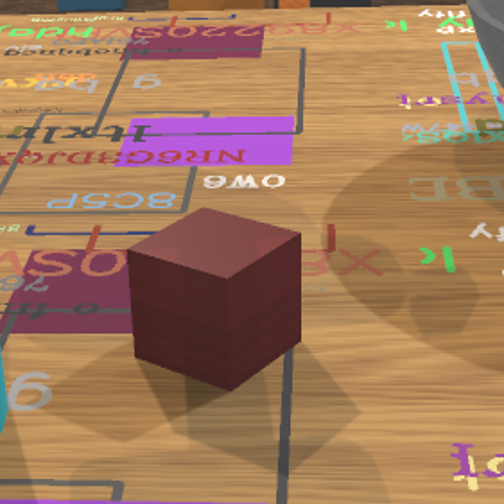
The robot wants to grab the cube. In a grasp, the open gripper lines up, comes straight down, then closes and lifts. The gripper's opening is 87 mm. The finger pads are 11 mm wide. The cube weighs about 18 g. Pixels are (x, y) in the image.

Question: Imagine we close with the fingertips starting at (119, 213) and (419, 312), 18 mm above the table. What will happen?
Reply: It's held firmly, and lifts cleanly.
